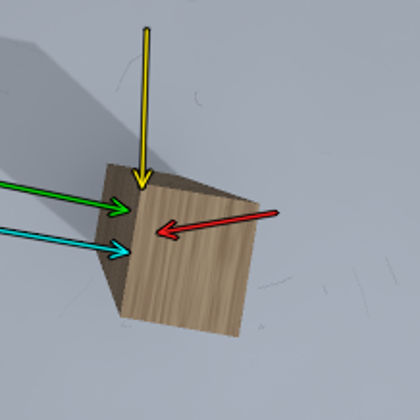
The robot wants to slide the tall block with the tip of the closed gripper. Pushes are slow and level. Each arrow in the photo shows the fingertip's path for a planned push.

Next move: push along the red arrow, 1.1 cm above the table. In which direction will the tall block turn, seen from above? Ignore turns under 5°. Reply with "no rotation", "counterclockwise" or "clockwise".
clockwise
